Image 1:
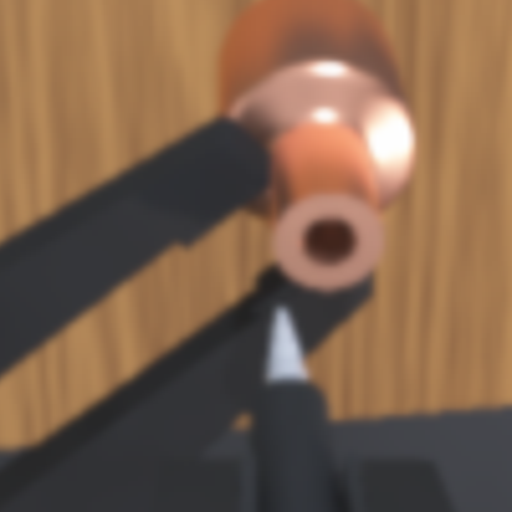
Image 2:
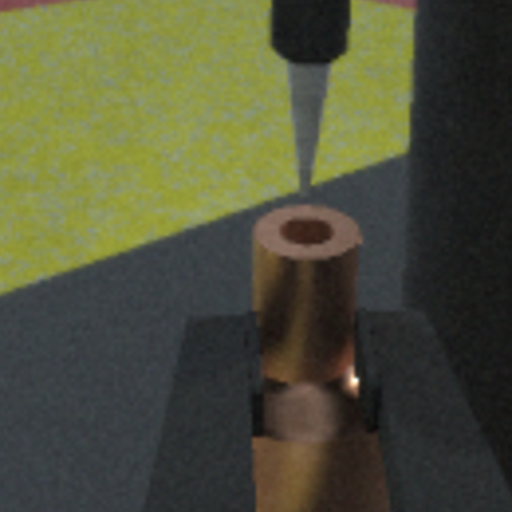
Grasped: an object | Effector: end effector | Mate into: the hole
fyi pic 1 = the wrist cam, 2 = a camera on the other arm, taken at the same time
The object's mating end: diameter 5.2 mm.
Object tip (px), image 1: [281, 313]
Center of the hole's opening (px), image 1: [329, 241]
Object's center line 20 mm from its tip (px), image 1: [289, 421]
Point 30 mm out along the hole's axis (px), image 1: [349, 395]
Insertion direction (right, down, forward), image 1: [-0.08, -0.52, 0.85]
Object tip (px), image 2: [304, 194]
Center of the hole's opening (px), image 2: [306, 231]
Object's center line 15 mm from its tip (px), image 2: [308, 71]
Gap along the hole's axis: 8.8 mm
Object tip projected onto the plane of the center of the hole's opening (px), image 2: [302, 261]
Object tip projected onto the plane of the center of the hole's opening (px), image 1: [278, 271]
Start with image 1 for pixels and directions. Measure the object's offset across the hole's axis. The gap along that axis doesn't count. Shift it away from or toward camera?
Toward
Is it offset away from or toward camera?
Away
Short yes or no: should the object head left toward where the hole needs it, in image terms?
No
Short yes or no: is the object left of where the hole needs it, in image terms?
Yes
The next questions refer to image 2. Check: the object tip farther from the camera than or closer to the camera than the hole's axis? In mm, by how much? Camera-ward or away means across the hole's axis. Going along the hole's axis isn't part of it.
7.1 mm closer
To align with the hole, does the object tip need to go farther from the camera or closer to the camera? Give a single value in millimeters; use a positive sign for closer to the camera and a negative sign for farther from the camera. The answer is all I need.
-7.1
